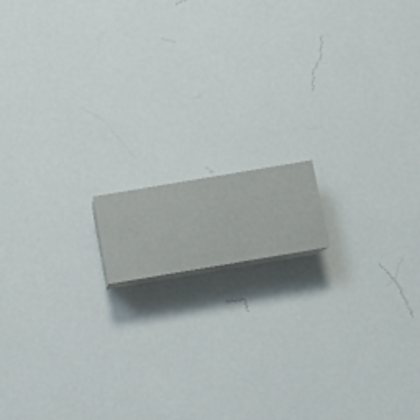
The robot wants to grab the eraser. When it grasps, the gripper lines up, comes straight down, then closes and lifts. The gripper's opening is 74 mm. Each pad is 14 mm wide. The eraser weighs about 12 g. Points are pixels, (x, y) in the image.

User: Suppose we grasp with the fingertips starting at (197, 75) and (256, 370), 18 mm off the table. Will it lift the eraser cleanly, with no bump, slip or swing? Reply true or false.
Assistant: false
